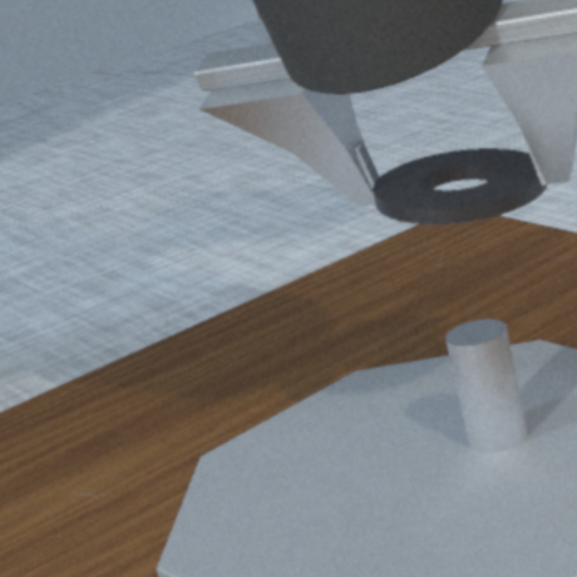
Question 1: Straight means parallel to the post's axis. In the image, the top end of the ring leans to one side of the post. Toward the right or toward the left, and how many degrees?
Toward the right, 4°
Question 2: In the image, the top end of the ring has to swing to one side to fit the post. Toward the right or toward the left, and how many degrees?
Toward the left, 4°
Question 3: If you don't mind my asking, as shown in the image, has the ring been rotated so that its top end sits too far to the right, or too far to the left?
Its top end sits 4° too far to the right.
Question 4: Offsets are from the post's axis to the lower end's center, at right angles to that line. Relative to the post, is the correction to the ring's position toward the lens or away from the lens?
Toward the lens
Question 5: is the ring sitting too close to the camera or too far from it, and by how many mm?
too far from the camera, 8.6 mm
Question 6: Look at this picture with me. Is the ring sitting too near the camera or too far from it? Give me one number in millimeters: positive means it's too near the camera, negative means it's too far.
-8.6 mm
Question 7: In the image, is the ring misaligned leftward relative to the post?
No
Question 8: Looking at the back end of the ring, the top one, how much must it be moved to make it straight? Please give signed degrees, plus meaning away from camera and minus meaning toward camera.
+2°
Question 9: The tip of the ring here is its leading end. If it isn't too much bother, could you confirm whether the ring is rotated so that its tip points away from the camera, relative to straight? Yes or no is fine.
Yes
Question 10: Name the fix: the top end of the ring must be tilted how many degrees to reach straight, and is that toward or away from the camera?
2 degrees away from the camera
